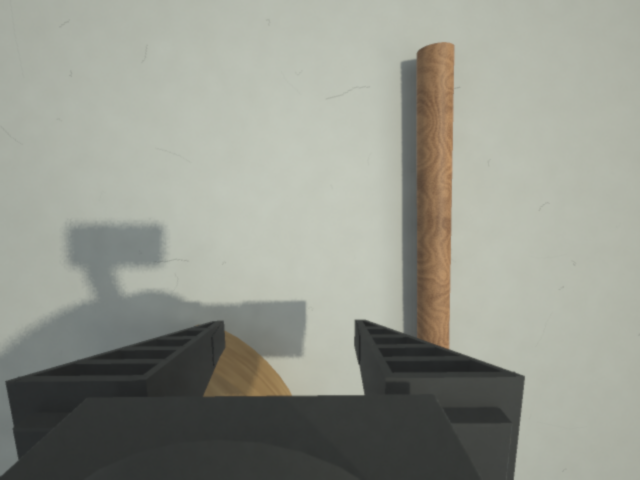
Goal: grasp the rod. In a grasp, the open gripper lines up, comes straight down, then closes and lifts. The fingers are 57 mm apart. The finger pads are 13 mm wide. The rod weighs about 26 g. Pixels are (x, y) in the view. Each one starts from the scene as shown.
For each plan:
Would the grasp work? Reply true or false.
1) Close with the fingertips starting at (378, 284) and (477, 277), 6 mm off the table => true
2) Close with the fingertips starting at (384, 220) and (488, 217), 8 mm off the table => true
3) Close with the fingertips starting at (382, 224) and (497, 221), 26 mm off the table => false
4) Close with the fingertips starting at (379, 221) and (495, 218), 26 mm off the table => false
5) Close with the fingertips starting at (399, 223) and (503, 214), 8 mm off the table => true
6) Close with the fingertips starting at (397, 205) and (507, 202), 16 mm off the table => false
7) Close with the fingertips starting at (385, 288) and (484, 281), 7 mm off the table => true
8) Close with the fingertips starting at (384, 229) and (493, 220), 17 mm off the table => false
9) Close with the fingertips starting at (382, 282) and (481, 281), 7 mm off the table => true
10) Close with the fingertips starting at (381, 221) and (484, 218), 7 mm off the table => true
